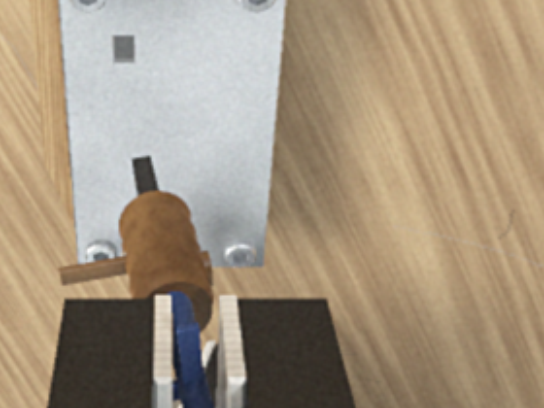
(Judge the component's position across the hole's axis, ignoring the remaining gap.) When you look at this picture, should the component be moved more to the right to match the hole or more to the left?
left
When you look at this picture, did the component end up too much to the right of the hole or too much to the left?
right
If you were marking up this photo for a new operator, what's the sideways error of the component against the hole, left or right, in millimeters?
Right, 4.2 mm
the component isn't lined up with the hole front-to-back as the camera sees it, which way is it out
back, away from the camera
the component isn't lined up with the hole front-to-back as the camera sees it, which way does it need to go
forward, toward the camera
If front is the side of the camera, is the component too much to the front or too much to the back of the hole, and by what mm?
Too much to the back, 6.2 mm.
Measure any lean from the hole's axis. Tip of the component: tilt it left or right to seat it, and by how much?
Right by 9.4°
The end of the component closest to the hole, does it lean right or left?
It leans left.
